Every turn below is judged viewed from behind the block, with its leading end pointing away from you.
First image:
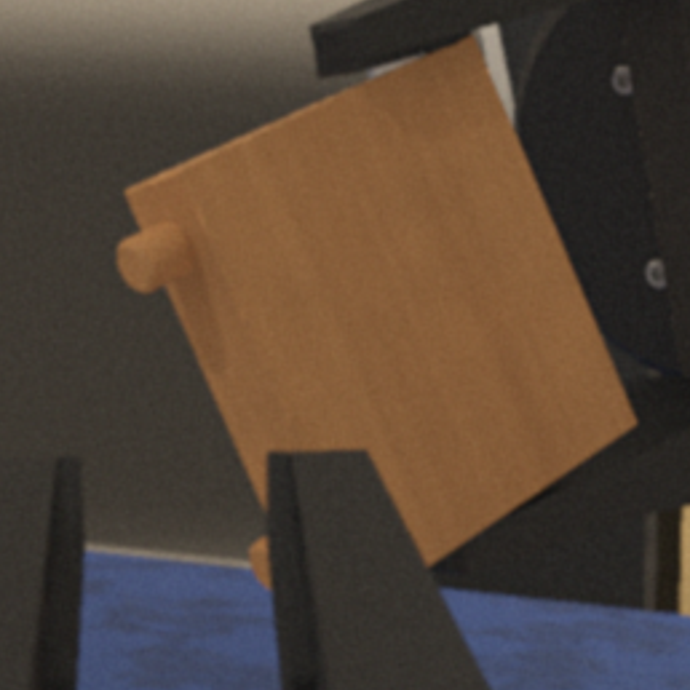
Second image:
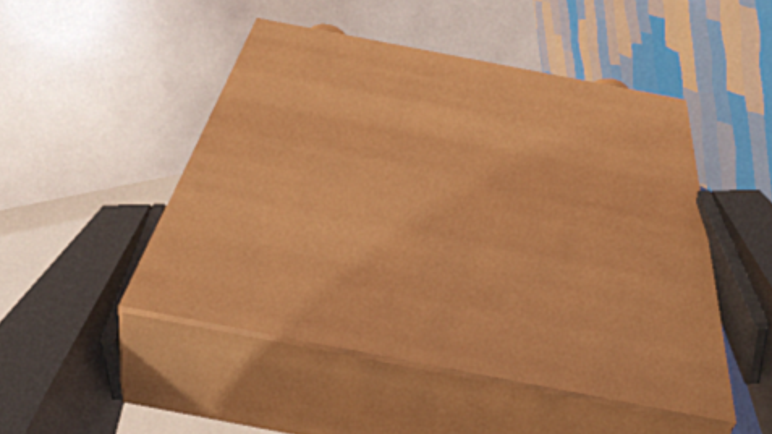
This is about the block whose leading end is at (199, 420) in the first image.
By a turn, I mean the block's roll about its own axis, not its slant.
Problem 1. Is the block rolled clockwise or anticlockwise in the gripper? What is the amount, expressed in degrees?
10° clockwise

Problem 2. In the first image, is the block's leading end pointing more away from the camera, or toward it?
Toward

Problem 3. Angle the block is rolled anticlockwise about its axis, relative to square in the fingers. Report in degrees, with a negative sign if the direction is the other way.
-10

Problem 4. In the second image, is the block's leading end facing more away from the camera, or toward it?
Away
